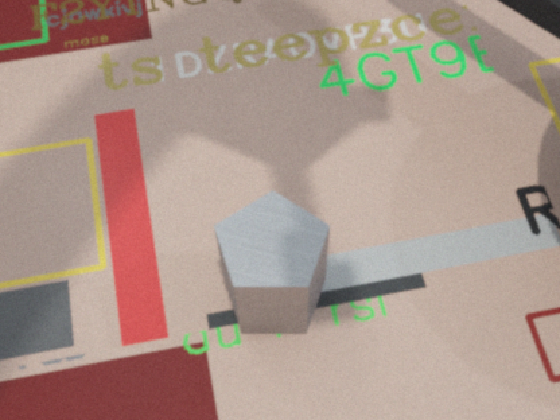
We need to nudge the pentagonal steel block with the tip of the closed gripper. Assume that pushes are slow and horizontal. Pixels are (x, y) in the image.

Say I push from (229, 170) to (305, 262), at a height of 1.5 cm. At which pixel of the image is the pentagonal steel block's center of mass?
(273, 269)

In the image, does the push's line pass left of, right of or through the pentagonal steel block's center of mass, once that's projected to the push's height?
Right of it

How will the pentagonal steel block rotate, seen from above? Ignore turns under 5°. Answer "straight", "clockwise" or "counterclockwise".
clockwise
